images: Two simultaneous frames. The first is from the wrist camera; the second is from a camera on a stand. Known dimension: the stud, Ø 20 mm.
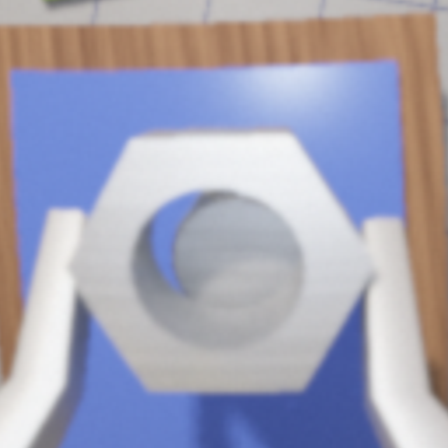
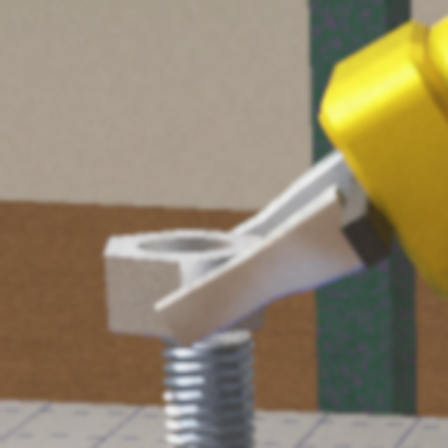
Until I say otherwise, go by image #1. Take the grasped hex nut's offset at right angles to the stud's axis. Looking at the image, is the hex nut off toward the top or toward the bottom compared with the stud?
It's off toward the top of the image.

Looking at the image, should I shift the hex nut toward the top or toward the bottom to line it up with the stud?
Shift it toward the bottom of the image.

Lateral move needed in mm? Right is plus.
1.1 mm
